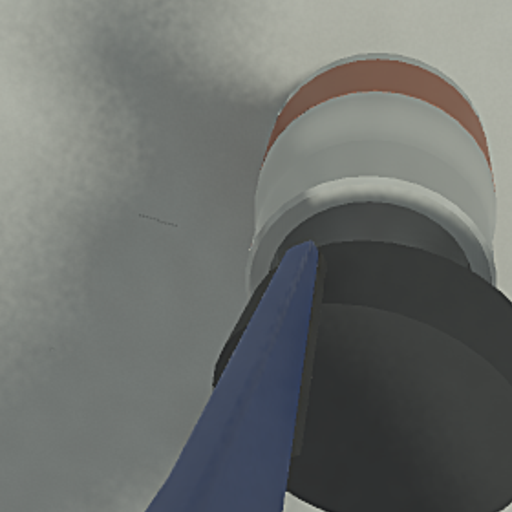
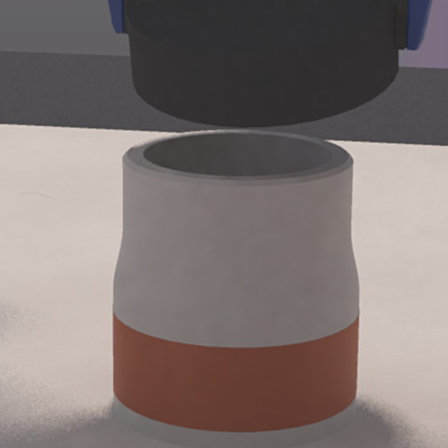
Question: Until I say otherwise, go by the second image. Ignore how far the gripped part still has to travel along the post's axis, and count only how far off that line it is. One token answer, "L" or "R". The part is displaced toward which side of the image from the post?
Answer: R
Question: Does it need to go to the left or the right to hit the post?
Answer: left
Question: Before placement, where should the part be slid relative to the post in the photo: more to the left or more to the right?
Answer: It should be slid more to the left.
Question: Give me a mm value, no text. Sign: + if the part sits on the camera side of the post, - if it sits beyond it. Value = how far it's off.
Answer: -1.0
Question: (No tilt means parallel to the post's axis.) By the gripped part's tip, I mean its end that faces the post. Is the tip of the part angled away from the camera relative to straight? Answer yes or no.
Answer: yes
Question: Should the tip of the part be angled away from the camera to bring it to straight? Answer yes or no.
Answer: no
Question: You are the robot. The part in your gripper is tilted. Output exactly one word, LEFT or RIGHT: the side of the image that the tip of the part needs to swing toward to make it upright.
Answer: LEFT
